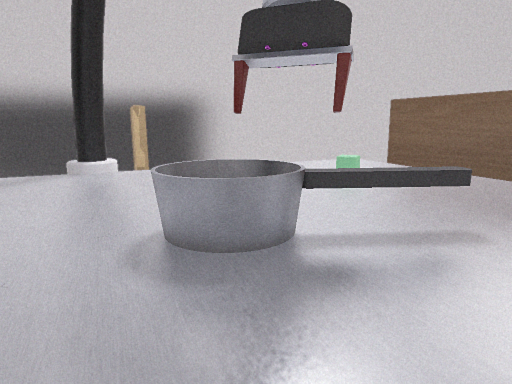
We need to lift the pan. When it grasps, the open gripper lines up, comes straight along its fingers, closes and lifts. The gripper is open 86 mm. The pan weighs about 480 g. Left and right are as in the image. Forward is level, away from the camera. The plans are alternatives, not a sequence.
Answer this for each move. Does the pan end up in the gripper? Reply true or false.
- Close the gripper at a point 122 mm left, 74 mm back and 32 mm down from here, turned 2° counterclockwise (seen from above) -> false
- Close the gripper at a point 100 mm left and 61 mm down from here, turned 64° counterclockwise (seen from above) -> false
